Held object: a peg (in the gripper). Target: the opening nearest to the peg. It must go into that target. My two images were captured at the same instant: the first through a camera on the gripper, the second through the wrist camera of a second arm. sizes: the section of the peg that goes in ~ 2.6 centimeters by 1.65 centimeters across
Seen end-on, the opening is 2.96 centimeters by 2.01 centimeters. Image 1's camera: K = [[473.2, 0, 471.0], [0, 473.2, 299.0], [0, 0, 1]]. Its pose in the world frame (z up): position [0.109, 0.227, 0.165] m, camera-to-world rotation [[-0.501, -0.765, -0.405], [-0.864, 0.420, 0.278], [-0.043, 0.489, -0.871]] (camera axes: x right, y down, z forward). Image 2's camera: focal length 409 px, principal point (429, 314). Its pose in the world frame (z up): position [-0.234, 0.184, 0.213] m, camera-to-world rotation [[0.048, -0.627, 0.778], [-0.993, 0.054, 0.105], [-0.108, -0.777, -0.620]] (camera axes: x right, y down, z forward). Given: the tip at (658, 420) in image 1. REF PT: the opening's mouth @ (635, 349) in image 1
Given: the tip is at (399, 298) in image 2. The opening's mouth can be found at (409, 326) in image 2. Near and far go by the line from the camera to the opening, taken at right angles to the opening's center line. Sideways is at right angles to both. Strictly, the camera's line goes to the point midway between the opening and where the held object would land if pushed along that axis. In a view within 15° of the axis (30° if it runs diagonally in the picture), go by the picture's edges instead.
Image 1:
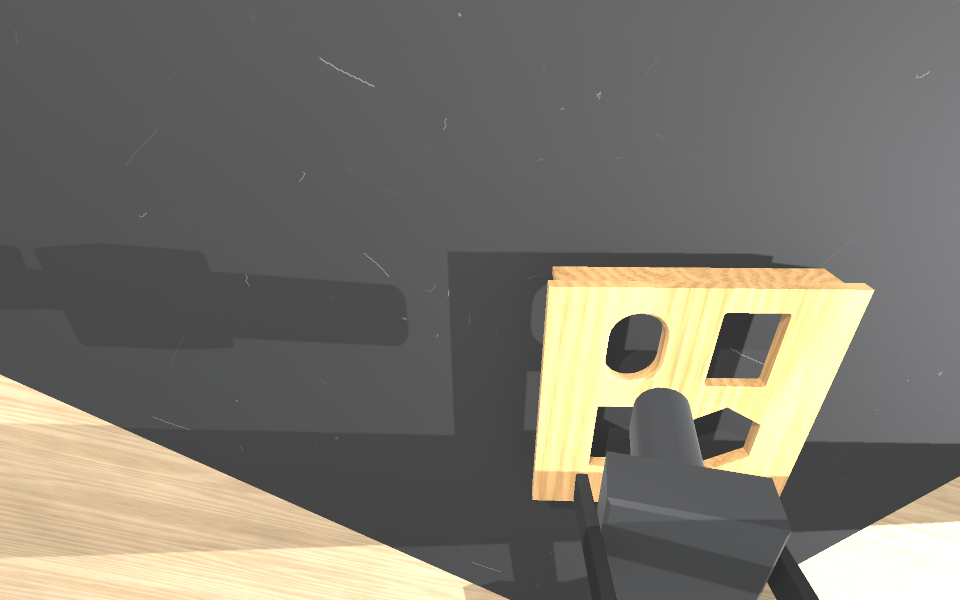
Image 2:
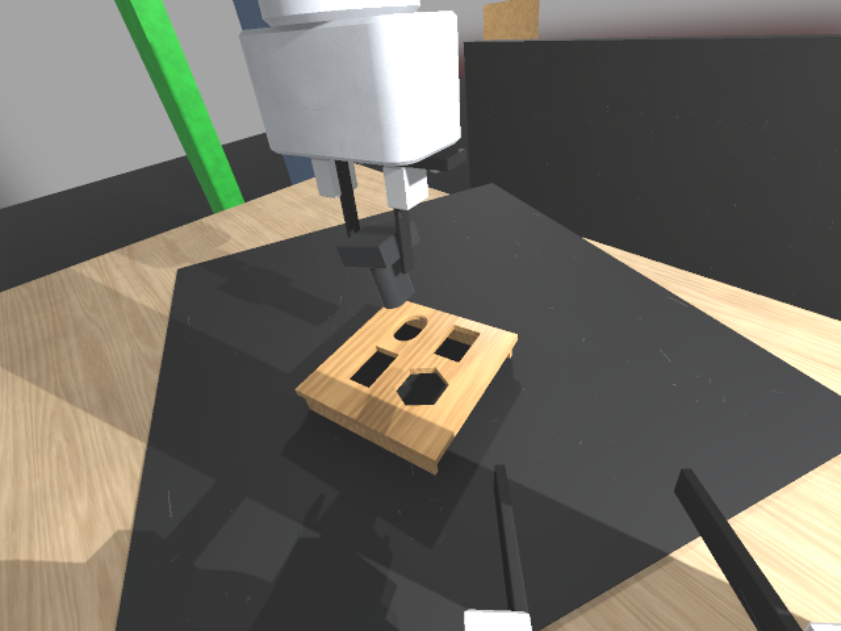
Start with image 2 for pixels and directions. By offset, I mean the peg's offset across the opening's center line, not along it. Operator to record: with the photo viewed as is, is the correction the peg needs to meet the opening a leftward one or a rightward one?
Rightward
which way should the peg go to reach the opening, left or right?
right
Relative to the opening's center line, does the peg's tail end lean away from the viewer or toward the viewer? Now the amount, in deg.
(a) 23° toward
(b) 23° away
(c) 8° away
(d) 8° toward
c
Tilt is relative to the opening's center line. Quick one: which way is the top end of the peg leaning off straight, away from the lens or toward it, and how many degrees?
Away from the lens, 8°
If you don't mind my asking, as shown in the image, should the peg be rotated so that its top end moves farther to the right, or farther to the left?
Its top end should move 8° farther to the right.
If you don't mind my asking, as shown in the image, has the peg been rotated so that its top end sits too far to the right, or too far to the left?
Its top end sits 8° too far to the left.
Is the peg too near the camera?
Yes
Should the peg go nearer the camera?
No
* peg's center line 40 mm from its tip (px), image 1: (674, 533)
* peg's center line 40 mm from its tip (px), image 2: (379, 245)
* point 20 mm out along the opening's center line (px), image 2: (405, 305)
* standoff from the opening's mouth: 30.2 mm
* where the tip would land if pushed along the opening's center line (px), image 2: (405, 331)
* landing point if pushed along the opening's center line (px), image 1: (634, 362)
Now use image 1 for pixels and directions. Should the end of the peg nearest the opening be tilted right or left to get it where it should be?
left
